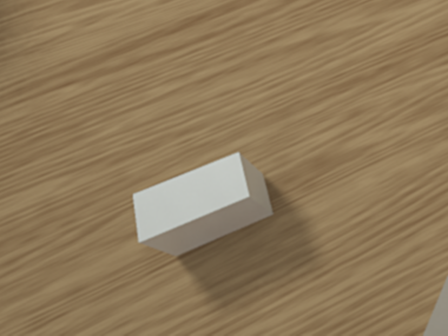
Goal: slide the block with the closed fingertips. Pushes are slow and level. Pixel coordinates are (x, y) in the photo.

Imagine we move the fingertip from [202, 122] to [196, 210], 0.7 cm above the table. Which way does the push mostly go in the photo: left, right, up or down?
down

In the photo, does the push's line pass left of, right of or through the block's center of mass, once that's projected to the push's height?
Left of it

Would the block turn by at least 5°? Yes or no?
Yes
